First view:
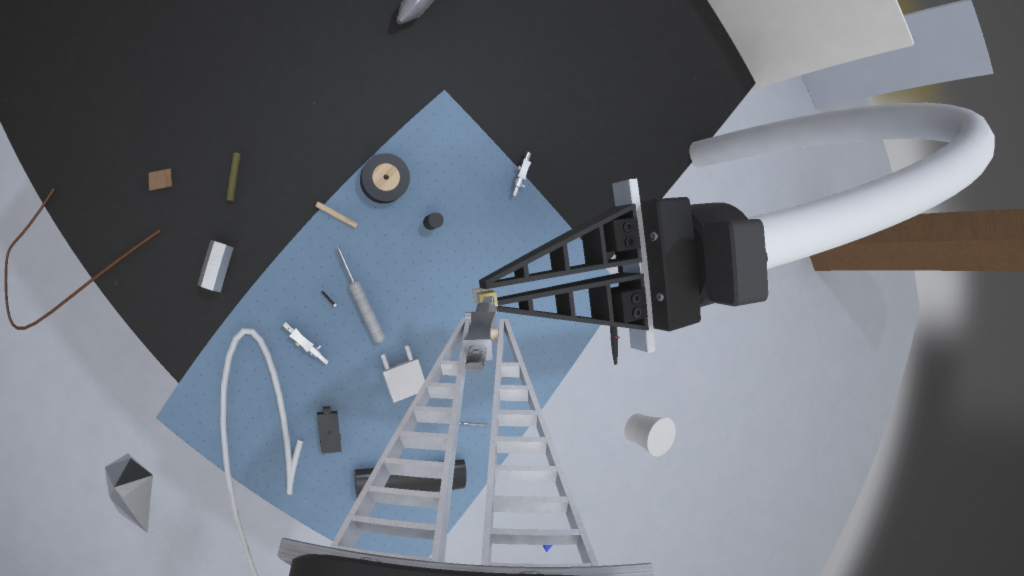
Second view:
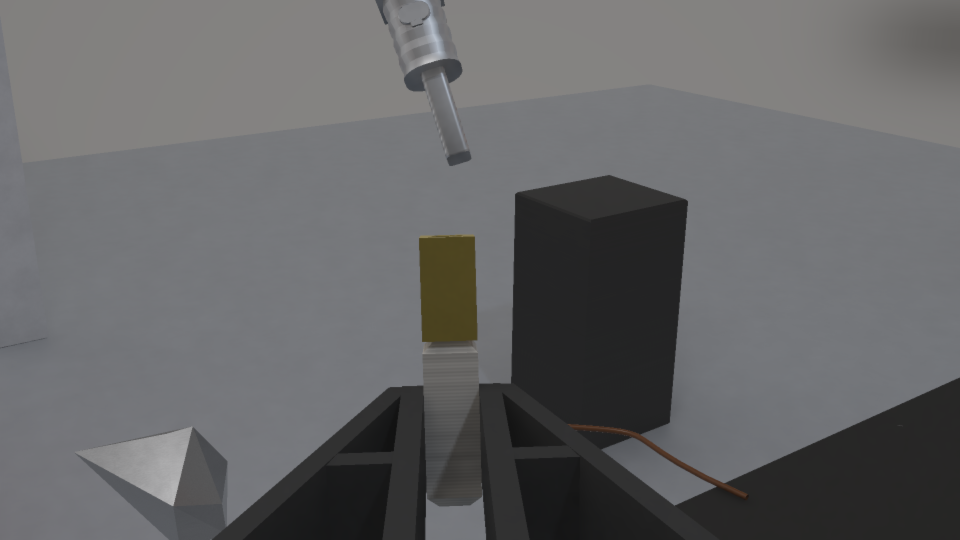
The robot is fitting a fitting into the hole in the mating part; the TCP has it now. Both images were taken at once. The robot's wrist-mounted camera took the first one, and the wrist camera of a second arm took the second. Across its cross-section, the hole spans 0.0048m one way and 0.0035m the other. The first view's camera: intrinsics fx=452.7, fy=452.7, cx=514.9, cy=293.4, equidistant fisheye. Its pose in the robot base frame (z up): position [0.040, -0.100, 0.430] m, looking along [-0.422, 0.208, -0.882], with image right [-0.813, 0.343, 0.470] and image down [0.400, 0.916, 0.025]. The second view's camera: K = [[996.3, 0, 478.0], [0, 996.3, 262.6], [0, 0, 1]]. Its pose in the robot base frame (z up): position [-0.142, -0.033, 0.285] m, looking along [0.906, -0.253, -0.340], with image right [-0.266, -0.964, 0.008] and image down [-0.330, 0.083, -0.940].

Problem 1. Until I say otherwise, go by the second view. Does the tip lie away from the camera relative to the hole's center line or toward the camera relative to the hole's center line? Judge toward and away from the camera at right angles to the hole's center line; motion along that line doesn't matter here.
Away
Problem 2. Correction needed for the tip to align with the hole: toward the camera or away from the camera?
Toward
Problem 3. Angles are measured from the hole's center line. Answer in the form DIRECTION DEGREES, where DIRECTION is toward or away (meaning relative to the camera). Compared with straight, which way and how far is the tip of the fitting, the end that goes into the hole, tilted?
toward 16
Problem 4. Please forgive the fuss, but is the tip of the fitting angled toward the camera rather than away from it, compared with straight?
Yes
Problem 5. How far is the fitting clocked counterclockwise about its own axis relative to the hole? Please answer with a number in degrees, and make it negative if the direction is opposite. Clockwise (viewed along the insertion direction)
-4
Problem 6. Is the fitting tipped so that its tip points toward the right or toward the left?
Its tip points toward the right.
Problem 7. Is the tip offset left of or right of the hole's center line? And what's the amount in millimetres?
Right, 2 mm
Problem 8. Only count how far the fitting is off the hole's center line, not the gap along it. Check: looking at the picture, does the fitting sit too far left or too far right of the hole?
Too far right
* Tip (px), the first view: (488, 299)
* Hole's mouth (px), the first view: (488, 300)
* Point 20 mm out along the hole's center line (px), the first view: (496, 306)
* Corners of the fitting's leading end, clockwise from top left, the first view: (483, 296), (493, 296), (493, 302), (484, 302)
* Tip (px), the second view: (459, 158)
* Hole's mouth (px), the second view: (446, 236)
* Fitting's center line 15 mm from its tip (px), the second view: (424, 45)
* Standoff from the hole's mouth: 9 mm
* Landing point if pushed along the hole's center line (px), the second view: (461, 235)
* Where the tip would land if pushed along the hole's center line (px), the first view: (485, 297)
